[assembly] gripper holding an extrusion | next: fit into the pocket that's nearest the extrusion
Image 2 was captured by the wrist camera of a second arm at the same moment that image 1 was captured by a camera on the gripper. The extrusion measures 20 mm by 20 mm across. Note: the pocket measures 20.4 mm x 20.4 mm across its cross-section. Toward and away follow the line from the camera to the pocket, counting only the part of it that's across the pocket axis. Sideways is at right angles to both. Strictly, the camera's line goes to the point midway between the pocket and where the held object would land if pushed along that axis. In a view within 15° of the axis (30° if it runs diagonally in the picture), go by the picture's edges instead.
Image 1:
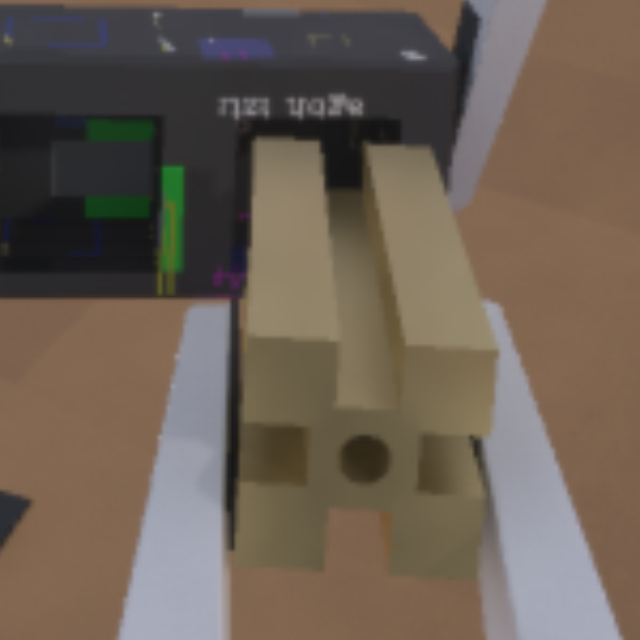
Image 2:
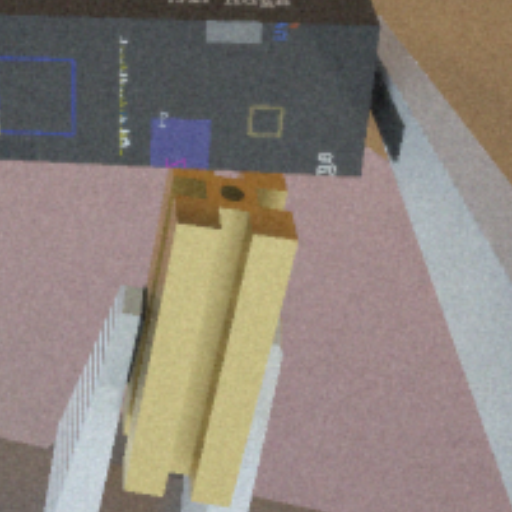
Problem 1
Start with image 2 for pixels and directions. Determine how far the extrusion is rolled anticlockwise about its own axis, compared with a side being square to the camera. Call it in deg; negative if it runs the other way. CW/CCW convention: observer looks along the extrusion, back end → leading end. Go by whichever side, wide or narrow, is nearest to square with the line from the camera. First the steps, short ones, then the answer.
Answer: Across its leading end, its midline runs from (174, 185) to (289, 201)
Square to the camera, that would run from (175, 177) to (290, 209)
So it's rolled about 13° clockwise
=> -13

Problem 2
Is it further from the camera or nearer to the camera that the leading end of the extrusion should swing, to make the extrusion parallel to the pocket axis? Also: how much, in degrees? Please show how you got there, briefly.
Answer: Leading end at (231, 193)
50 mm back along its center line: (185, 401)
If it were straight, that would be at (218, 396)
The difference has a component of 12.3 px nearer to the camera
At about 4.31 px/mm, that's 12.3 / 4.31 = 2.9 mm
Its back end leans asin(2.9 / 50) = 3° that way, so its leading end points further from the camera
=> Nearer, 3°

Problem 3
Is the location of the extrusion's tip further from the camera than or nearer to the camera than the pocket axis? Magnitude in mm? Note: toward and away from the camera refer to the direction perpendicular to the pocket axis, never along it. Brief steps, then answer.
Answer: Image 2: leading end at (231, 193), pocket at (236, 107)
Image 1: leading end at (336, 226), pocket at (315, 196)
Let g be the gap along the axis, d the offset away from image 2's camera, and s the offset to the right in image 2
s ≈ 0.2 mm
In image 2 it looks 14.7 mm out along the axis: 0.81 g - 0.59 d = 14.7
In image 1 it looks 4.2 mm out along the axis: 0.35 g + 0.88 d + 0.31 s = 4.2
Solving: g = 16.7 mm, d = -2.0 mm
=> Nearer, 2.0 mm

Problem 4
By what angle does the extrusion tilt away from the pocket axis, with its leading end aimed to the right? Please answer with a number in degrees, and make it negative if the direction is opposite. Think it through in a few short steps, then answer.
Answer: Leading end at (231, 193)
50 mm back along its center line: (185, 401)
If it were straight, that would be at (218, 396)
The difference has a component of 31.7 px to the left
At about 5.35 px/mm, that's 31.7 / 5.35 = 5.9 mm
Its back end leans asin(5.9 / 50) = 7° that way, so its leading end points to the right
=> +7
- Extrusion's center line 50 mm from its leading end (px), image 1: (356, 392)
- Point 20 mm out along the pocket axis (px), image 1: (340, 252)
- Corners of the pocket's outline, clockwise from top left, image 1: (237, 116), (401, 118), (390, 273), (230, 273)
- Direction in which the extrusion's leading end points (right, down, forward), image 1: [0.03, -0.22, 0.98]
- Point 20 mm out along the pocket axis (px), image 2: (230, 200)
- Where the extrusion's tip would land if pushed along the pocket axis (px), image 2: (237, 114)
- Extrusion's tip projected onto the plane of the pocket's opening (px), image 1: (315, 181)

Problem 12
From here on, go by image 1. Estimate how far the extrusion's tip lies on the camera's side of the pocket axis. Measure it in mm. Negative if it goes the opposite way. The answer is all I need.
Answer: +1.8

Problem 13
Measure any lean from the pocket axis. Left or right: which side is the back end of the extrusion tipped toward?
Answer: Left

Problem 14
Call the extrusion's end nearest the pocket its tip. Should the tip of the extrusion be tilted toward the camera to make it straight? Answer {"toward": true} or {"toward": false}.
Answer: {"toward": true}

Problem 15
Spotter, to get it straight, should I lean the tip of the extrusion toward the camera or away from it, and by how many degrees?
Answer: Toward the camera, 5°
